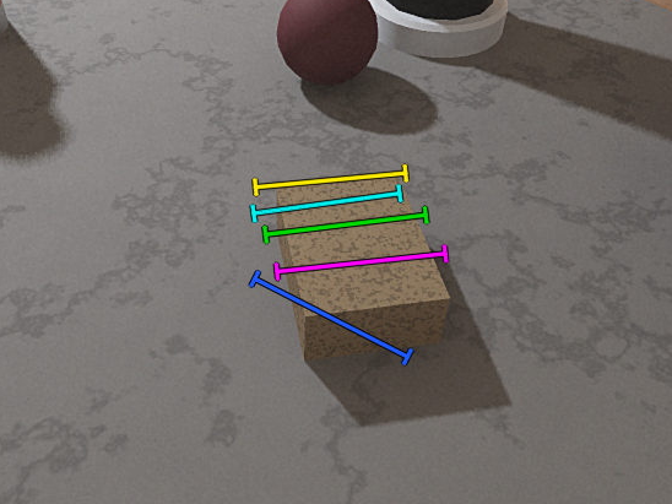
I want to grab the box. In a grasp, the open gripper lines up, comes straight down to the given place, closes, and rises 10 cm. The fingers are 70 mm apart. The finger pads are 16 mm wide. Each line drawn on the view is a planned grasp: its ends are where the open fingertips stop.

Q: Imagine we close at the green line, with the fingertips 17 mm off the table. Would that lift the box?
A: Yes.
